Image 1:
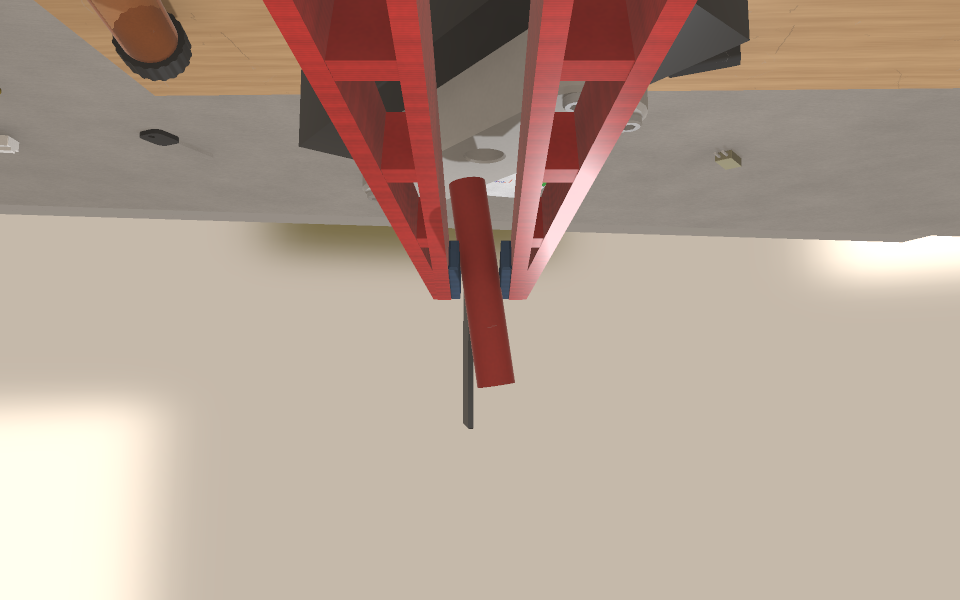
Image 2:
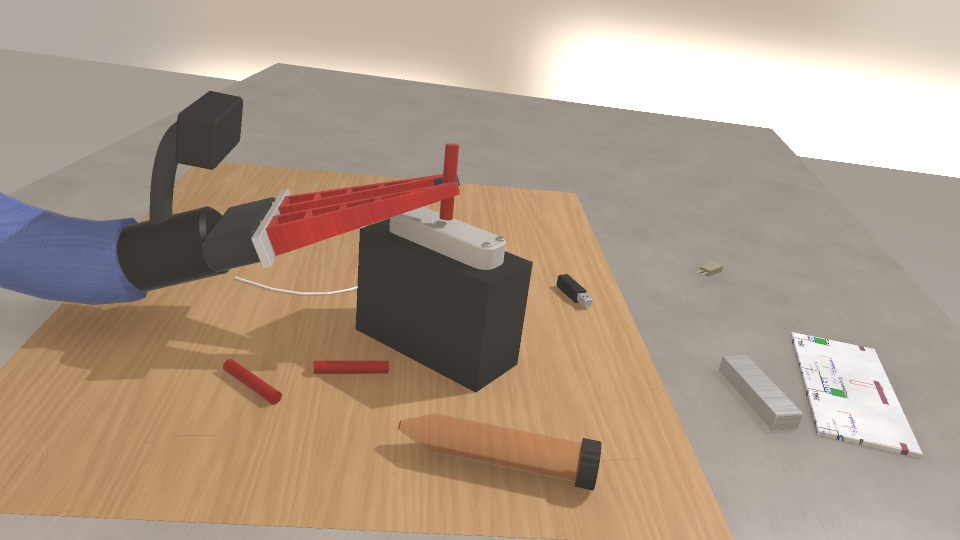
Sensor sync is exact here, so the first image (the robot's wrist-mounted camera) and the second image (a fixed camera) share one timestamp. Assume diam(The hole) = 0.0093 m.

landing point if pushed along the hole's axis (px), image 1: [466, 162]

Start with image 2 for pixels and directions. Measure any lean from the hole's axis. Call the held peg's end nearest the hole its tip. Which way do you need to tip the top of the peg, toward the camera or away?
toward

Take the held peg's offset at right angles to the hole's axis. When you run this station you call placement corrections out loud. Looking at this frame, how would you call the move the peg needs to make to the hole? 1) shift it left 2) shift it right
1

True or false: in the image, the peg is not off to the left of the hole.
True
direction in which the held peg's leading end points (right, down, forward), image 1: [-0.14, -0.98, 0.11]
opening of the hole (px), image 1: [484, 156]
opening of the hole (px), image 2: [439, 222]
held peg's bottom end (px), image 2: [446, 218]
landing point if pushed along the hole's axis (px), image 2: [445, 225]
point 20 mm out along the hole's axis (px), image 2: [441, 195]
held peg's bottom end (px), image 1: [466, 183]
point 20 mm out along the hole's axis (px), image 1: [484, 238]
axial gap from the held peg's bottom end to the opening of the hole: 5.3 mm

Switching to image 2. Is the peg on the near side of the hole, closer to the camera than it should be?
Yes

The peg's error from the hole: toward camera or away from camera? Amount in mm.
Toward camera, 4.2 mm.
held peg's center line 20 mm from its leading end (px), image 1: [478, 262]
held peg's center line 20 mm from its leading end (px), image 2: [448, 189]

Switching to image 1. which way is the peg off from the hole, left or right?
left

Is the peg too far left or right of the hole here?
left

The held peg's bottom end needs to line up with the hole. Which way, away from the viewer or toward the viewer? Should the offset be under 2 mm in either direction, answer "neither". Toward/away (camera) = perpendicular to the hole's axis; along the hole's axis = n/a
toward
